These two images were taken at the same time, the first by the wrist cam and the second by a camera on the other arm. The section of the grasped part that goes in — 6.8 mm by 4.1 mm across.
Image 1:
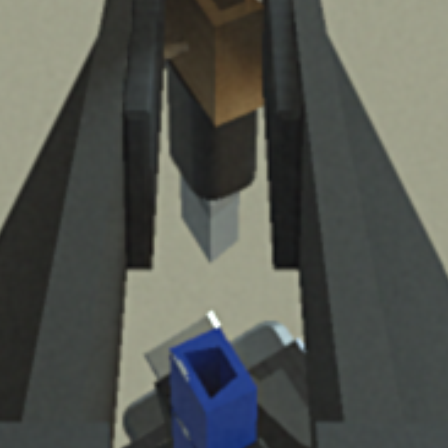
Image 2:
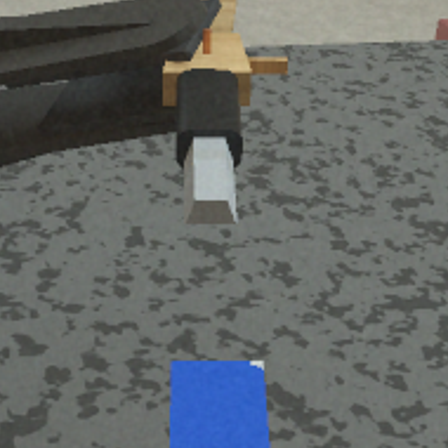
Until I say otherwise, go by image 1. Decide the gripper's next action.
It's lined up and straight, so push it straight in.

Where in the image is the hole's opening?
[212, 368]

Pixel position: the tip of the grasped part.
[212, 234]

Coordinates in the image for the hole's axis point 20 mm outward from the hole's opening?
[212, 280]

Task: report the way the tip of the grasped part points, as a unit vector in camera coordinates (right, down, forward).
[0.00, 0.63, 0.78]

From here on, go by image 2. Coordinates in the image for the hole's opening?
[216, 383]

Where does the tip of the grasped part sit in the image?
[211, 211]

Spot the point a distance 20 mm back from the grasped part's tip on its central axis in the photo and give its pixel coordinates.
[208, 122]

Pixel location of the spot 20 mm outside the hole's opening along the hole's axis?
[212, 259]

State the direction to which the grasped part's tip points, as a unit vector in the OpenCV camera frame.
[0.06, 0.56, -0.83]

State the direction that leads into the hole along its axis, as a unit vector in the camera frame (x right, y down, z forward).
[0.06, 0.55, -0.83]

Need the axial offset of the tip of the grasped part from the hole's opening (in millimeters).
29.1

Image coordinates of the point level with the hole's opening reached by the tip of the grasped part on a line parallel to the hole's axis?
[216, 383]

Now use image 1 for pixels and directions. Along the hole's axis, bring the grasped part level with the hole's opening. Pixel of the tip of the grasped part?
[213, 367]

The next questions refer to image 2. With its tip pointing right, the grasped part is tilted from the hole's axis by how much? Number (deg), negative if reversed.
0
